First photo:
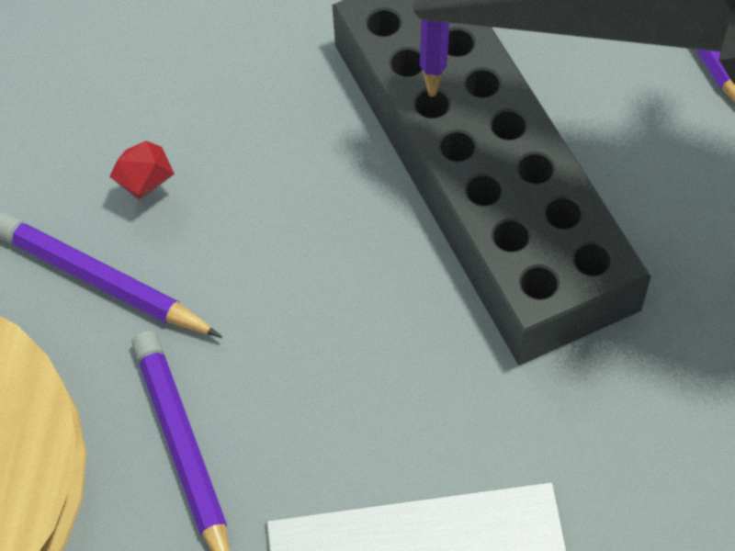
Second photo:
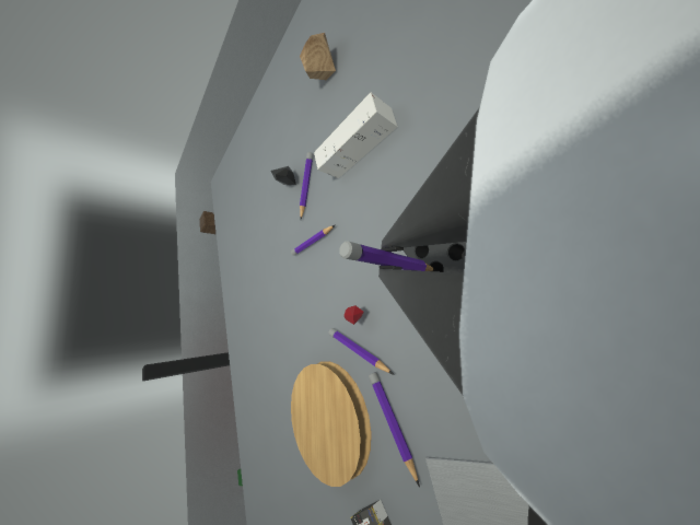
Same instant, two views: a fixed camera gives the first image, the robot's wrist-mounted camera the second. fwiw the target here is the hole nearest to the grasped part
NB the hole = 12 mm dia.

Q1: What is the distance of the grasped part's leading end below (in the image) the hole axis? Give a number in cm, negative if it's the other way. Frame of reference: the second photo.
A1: 0.0
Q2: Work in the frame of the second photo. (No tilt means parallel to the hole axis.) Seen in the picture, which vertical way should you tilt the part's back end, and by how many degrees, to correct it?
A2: Down, 3°
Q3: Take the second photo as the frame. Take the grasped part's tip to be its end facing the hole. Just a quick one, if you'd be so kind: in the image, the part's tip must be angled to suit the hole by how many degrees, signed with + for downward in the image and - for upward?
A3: -3°
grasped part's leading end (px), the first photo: x=431, y=101
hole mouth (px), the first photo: x=432, y=103
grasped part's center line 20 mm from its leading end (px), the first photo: x=433, y=65
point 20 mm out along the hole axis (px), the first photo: x=432, y=69
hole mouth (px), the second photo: x=435, y=269
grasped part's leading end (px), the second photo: x=434, y=269
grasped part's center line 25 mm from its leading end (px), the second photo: x=417, y=265
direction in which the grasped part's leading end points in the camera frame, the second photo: [0.71, 0.13, 0.69]
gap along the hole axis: 0.1 cm
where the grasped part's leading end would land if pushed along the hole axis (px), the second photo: x=435, y=270
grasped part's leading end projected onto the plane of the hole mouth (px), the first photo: x=431, y=103
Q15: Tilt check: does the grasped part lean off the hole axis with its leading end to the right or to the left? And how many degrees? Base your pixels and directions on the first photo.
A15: left, 1 degree
